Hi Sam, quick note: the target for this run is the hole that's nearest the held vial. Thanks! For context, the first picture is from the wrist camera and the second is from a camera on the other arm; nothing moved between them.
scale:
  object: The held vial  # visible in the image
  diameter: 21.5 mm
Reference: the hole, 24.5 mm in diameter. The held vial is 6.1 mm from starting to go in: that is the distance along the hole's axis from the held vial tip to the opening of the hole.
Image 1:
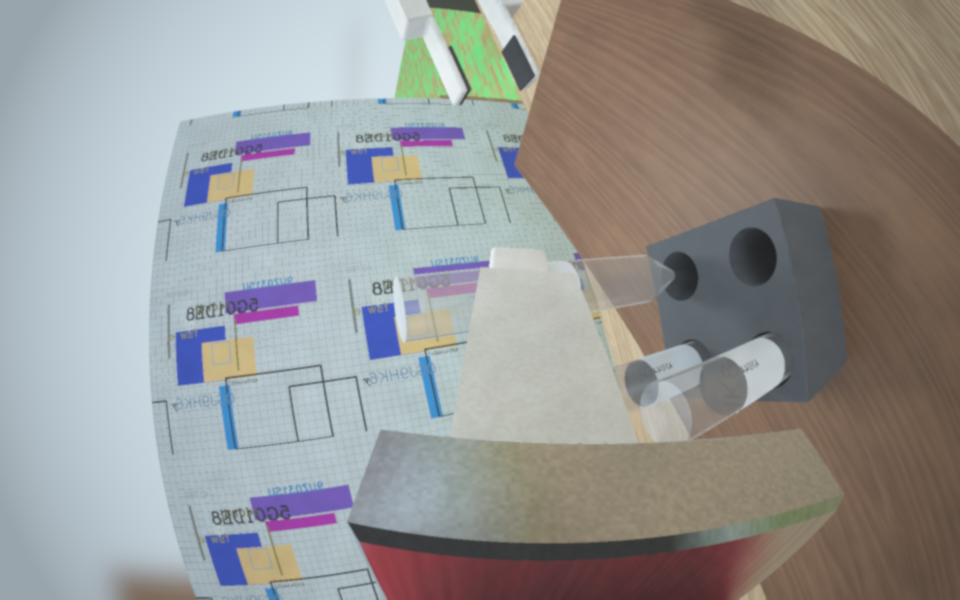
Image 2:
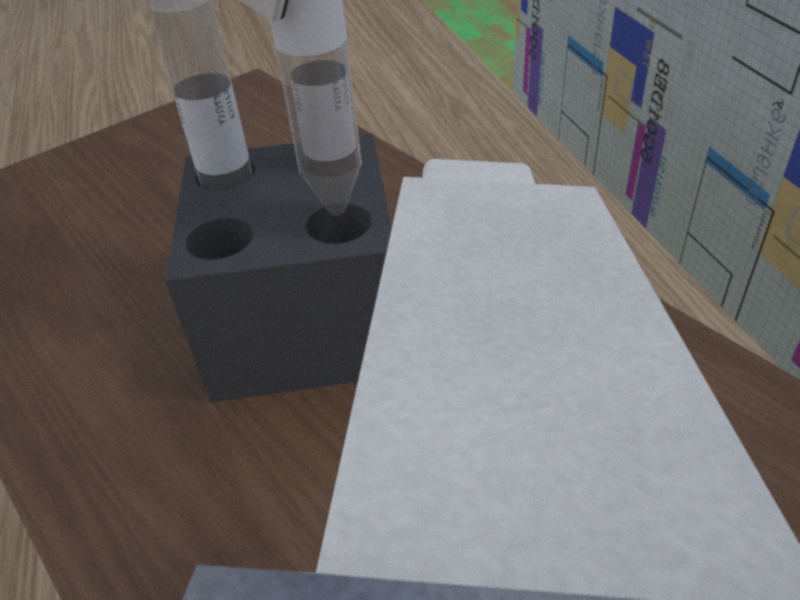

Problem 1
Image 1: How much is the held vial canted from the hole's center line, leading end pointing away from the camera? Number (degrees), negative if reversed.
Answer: 0.3
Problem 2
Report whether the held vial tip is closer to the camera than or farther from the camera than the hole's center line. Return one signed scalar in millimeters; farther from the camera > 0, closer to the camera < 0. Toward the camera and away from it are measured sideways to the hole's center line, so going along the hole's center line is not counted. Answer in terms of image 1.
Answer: 0.3
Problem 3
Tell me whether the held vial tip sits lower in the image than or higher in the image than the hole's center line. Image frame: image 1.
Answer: higher
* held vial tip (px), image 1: (670, 275)
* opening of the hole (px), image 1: (679, 276)
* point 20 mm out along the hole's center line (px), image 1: (652, 280)
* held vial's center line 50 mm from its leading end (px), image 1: (592, 285)
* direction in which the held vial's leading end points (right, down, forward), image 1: [0.93, -0.12, 0.35]
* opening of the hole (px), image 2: (338, 222)
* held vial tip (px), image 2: (337, 211)
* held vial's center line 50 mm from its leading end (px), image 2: (317, 81)
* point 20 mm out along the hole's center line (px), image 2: (331, 176)
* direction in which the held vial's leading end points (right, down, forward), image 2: [0.07, 0.73, 0.68]
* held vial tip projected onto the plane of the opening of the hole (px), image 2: (339, 224)
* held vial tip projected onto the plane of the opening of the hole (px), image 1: (678, 274)
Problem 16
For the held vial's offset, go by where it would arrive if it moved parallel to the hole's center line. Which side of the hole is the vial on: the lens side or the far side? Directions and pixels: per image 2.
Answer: the lens side
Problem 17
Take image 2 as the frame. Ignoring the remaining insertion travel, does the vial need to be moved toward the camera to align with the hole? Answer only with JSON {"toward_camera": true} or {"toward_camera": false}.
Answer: {"toward_camera": false}
